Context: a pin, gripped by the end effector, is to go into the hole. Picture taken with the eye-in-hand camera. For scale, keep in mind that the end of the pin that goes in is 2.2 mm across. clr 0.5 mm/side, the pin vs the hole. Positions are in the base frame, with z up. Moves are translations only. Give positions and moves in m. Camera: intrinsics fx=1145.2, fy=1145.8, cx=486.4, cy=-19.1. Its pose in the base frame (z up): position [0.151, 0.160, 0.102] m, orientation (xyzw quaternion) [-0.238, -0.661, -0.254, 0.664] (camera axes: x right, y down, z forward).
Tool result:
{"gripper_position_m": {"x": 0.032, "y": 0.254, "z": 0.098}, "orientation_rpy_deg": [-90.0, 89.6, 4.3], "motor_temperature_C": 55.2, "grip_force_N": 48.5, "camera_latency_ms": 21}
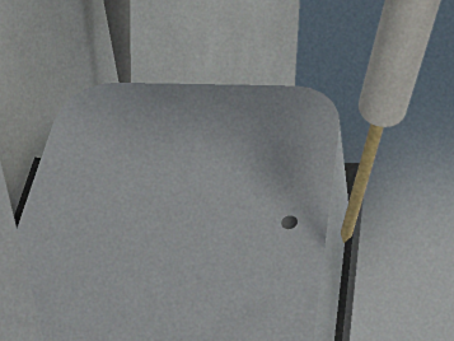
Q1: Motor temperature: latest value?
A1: 55.2 C
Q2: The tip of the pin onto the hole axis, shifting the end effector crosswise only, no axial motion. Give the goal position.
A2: {"x": 0.023, "y": 0.253, "z": 0.086}
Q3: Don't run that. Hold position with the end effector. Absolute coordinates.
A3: {"x": 0.032, "y": 0.254, "z": 0.098}
